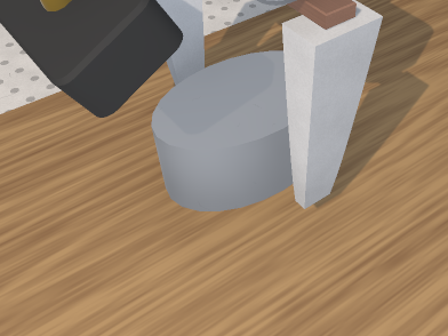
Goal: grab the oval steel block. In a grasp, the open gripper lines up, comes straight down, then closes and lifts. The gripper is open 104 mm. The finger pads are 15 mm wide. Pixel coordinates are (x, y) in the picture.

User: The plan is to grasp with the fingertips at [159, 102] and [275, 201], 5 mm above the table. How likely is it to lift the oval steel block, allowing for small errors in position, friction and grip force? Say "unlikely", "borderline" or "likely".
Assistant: borderline
